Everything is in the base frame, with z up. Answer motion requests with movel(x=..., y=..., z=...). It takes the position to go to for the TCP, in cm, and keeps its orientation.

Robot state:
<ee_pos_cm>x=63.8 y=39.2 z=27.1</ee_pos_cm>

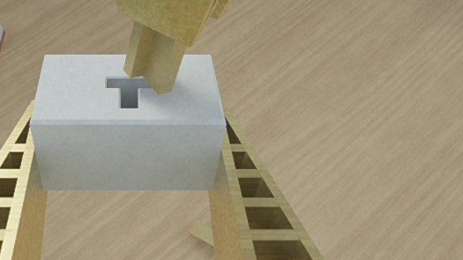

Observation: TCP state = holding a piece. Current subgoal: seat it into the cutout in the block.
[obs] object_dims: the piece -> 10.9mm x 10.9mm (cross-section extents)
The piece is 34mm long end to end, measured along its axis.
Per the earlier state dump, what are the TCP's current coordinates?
x=63.8 y=39.2 z=27.1
